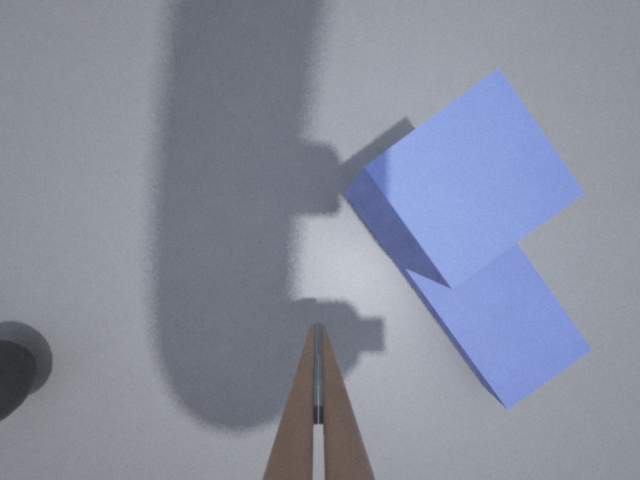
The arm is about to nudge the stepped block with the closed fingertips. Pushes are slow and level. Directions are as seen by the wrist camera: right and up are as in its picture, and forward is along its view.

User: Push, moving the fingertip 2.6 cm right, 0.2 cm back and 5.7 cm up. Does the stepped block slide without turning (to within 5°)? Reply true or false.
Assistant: false

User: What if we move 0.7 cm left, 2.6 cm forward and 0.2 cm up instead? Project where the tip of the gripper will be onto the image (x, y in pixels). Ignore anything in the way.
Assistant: [305, 309]

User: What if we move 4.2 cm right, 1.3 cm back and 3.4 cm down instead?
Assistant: [430, 432]
